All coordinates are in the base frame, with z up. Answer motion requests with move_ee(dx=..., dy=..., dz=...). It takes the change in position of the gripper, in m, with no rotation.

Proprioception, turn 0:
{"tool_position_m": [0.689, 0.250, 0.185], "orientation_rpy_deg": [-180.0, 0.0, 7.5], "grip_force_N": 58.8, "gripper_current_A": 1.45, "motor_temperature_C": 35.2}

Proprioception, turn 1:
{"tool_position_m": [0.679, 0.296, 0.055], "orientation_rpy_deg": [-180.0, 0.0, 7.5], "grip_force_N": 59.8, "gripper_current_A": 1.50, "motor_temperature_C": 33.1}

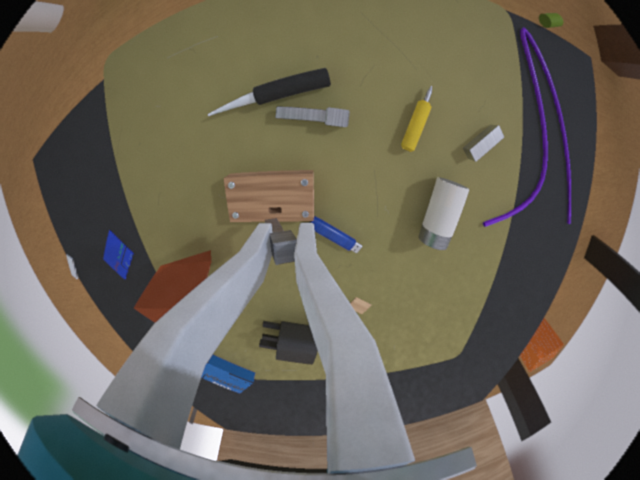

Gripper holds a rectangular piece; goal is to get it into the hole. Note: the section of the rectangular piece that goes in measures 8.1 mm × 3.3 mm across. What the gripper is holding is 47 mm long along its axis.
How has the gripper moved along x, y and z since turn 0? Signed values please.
[-0.010, 0.046, -0.130]
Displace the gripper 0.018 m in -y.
move_ee(dx=0.000, dy=-0.018, dz=0.000)
